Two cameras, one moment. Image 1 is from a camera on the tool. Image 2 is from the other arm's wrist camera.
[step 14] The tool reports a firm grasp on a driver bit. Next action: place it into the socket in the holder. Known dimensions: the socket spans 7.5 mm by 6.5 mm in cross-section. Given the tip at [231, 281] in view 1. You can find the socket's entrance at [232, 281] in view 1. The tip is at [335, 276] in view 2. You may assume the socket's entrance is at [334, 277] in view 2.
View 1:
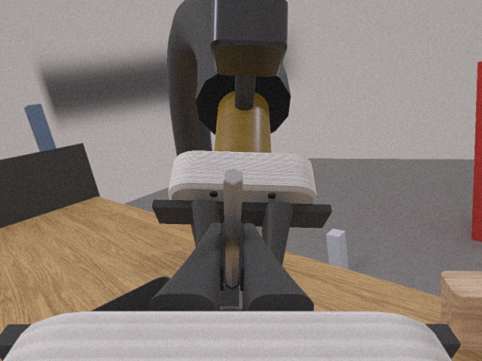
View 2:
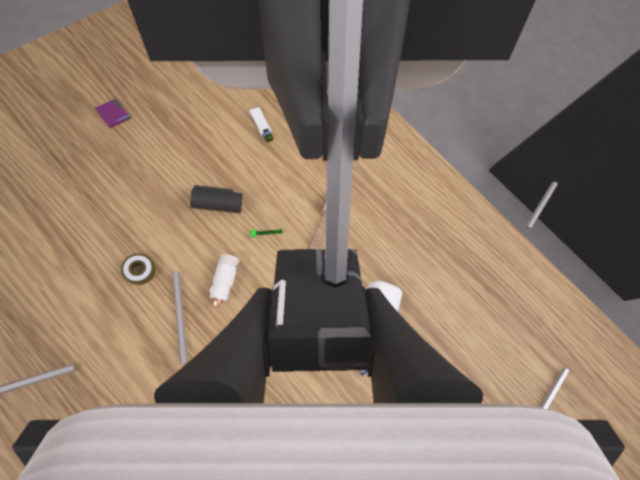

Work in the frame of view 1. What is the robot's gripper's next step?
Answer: It's lined up and straight, so push it straight in.
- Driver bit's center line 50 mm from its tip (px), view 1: [232, 230]
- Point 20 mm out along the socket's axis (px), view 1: [232, 264]
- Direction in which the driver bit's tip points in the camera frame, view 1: [-0.03, 0.65, 0.76]
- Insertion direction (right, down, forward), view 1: [-0.03, 0.65, 0.76]
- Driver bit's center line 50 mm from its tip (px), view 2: [342, 92]
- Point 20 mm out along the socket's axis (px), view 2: [337, 217]
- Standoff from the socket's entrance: 0 mm
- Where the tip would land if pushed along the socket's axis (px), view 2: [335, 276]
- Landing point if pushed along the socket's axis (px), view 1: [231, 281]
